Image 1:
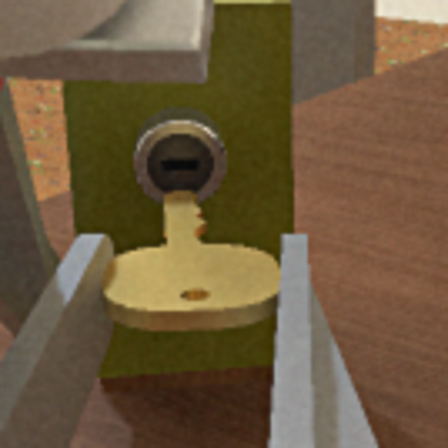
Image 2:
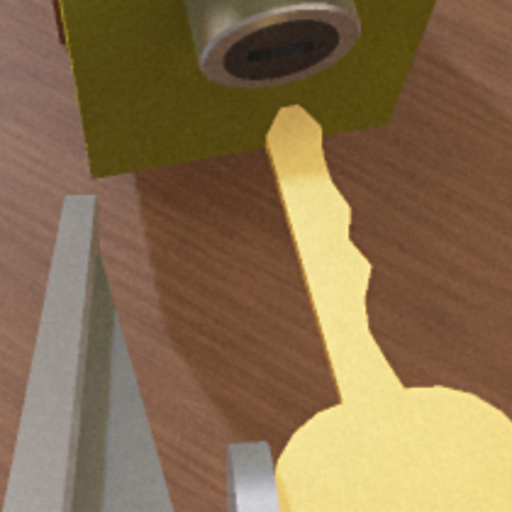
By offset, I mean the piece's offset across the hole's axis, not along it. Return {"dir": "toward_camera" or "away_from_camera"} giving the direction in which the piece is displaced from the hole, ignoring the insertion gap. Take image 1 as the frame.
{"dir": "away_from_camera"}
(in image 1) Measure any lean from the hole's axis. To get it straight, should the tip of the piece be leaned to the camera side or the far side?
Lean it 3.1° to the camera side.
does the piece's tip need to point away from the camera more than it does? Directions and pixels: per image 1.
no
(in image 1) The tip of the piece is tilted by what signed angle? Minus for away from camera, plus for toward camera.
-3.1°
